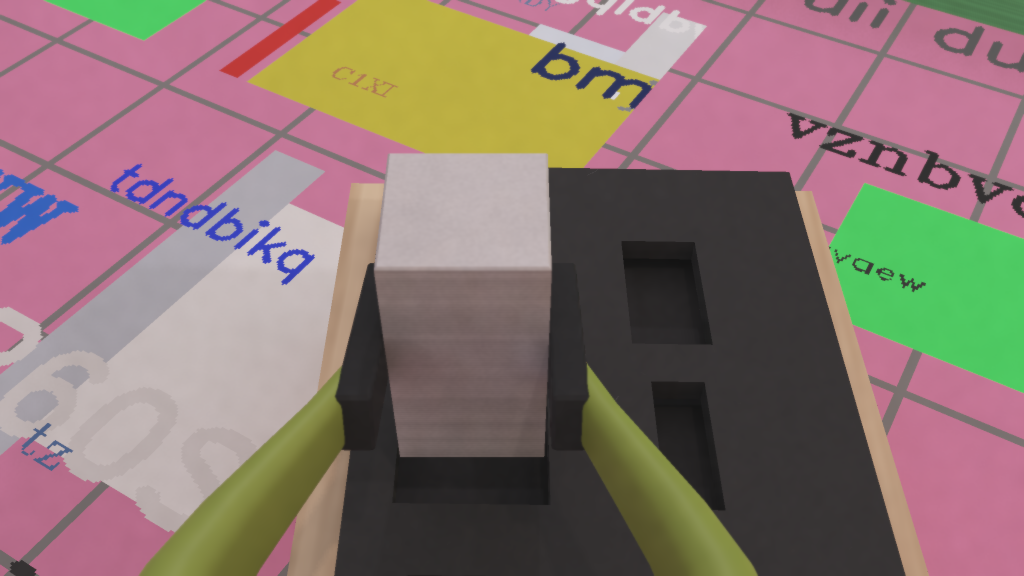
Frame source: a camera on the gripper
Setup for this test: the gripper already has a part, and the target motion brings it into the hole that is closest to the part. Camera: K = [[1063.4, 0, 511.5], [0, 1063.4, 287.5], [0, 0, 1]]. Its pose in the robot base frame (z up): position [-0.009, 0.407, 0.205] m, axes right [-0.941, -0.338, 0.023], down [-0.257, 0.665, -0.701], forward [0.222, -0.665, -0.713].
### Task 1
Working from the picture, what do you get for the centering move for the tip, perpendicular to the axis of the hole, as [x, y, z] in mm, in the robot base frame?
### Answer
[-0.7, 2.0, 0.0]
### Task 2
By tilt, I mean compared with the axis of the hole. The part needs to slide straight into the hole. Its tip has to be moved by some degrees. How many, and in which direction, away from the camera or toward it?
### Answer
2 degrees, toward the camera.
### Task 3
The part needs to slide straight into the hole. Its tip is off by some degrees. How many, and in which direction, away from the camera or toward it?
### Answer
2 degrees, away from the camera.
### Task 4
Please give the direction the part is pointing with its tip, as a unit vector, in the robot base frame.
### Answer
[-0.01, -0.05, -1.00]
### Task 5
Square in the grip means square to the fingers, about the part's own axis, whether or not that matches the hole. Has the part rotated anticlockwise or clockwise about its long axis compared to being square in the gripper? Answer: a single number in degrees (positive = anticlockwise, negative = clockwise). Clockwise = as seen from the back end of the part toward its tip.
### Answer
0
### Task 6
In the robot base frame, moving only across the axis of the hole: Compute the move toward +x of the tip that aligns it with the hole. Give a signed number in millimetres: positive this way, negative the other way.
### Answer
-1
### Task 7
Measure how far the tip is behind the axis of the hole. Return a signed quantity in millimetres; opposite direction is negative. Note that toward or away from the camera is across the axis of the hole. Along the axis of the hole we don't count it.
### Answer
2
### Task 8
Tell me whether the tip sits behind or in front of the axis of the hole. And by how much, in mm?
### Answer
behind, 2 mm
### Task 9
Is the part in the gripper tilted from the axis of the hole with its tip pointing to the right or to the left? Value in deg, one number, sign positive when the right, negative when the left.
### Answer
1
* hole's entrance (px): [473, 439]
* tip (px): [473, 399]
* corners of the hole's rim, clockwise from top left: [403, 380], [546, 382], [550, 505], [392, 503]
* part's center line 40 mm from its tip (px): [466, 239]
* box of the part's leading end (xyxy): [400, 346, 544, 458]
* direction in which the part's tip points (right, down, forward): [0.00, 0.67, 0.74]
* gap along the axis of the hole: 9 mm
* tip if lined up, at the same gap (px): [473, 409]
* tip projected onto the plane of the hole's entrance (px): [474, 430]
